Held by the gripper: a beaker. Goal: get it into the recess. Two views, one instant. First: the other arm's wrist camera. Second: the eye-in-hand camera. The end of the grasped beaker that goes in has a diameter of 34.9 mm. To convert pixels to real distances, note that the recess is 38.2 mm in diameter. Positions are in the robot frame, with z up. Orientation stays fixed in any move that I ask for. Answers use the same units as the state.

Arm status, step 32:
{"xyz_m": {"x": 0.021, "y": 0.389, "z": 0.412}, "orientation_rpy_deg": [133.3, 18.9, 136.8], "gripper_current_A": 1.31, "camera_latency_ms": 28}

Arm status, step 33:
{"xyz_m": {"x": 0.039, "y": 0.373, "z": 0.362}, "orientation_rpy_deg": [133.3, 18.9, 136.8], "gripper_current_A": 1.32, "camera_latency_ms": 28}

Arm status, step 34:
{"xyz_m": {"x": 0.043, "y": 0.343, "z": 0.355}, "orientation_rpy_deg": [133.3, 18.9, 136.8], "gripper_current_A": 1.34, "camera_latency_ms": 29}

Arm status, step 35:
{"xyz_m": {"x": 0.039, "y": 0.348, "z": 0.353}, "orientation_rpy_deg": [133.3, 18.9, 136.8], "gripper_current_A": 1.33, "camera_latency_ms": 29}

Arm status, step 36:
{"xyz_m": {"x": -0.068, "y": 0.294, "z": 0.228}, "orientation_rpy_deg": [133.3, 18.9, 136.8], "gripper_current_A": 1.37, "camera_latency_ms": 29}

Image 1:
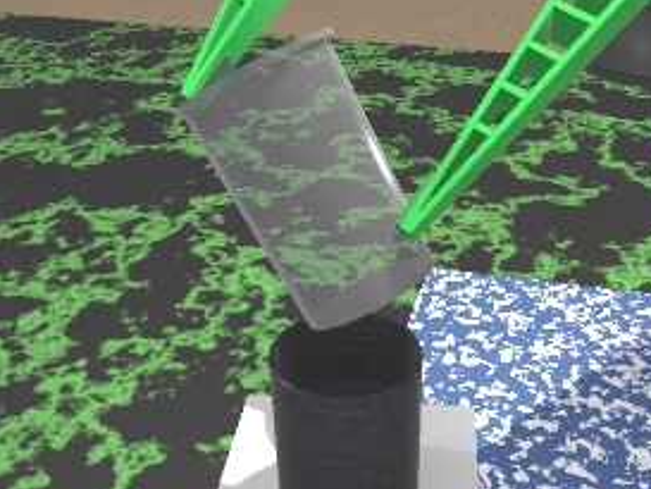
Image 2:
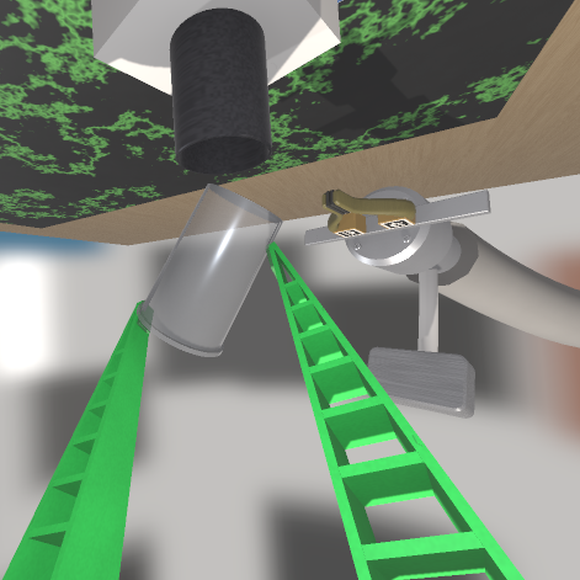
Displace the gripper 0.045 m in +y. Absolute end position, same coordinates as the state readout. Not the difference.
{"x": -0.068, "y": 0.339, "z": 0.228}

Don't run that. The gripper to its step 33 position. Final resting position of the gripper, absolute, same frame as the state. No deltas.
{"x": 0.039, "y": 0.373, "z": 0.362}
